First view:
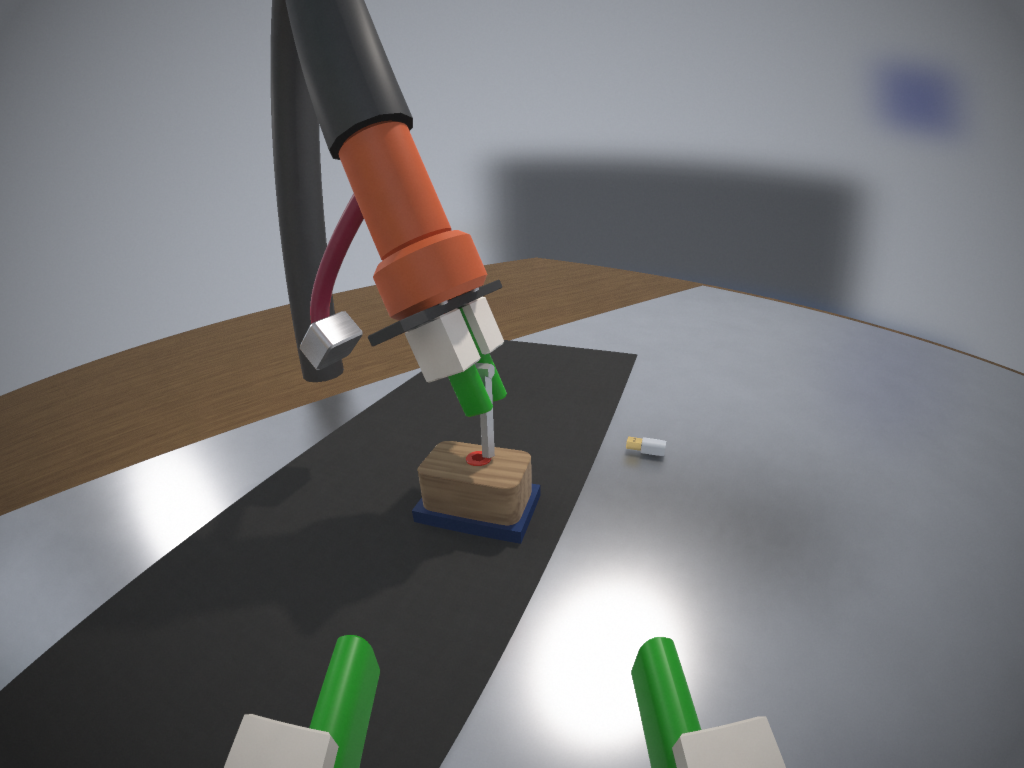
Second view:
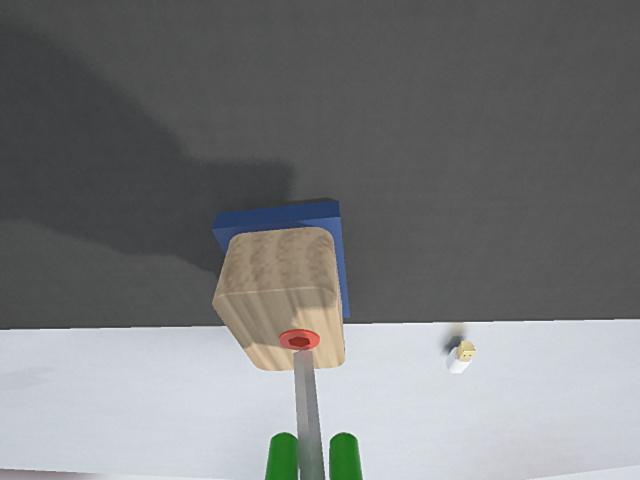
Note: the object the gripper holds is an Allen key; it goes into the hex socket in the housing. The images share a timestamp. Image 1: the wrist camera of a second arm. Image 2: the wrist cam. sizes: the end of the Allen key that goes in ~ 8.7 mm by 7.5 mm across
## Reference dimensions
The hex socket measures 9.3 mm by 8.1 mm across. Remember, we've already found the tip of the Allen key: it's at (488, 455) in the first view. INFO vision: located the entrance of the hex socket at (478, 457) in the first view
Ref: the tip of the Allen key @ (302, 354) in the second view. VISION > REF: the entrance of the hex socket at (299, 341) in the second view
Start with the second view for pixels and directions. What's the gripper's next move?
Swing the Allen key's tail end 6 degrees left and 3 degrees to the far side, pivoting on its leading end. Roll it 8 degrees counterclockwise, as seen from its tail end. Shift the Allen key 1.5 mm left and 6.3 mm to the near side. Then guide it straight in.
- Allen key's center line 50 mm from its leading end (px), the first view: (484, 376)
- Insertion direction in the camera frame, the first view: [0.03, 0.92, 0.40]
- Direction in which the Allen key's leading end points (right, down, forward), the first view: [0.02, 0.96, 0.28]
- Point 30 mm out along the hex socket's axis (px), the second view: (295, 433)
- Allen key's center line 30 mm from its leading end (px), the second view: (309, 443)
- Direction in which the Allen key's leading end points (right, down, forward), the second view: [-0.11, -0.67, 0.73]
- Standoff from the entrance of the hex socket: 2.0 mm
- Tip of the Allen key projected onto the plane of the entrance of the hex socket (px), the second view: (303, 349)
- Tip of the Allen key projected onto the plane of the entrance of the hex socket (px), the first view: (488, 458)
